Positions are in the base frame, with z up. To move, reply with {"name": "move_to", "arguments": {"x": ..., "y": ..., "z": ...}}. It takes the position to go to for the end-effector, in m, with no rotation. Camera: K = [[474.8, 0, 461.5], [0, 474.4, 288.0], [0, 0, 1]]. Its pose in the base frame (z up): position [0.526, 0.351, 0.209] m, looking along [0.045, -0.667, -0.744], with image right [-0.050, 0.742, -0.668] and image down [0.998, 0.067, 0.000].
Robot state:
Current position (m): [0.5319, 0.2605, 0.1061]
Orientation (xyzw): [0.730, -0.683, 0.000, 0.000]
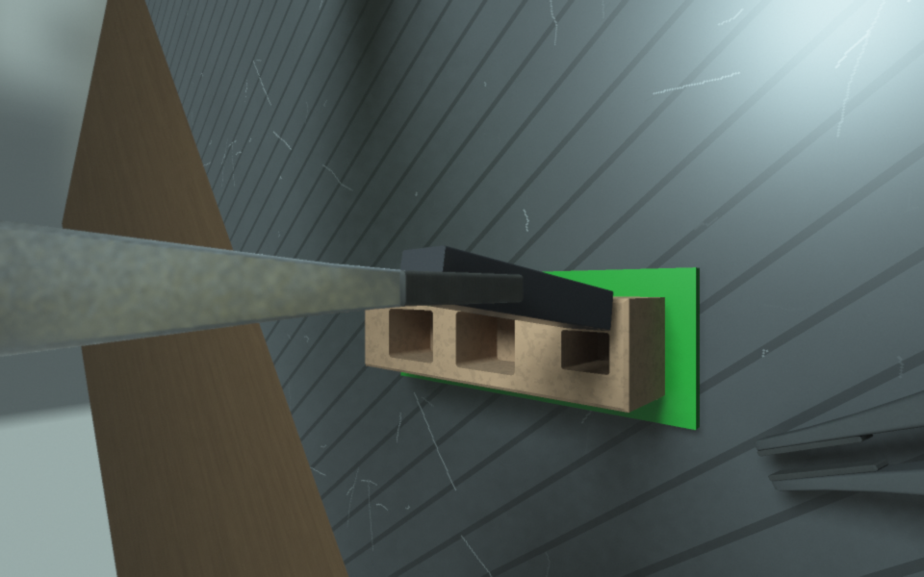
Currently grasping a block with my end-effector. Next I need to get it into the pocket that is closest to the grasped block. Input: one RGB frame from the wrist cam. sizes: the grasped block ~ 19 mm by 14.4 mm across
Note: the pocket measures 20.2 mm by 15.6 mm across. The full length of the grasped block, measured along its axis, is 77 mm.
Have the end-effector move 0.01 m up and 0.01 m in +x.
{"name": "move_to", "arguments": {"x": 0.5419, "y": 0.2605, "z": 0.1161}}
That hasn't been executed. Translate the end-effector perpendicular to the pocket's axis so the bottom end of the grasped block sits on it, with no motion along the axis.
{"name": "move_to", "arguments": {"x": 0.5481, "y": 0.2576, "z": 0.1061}}
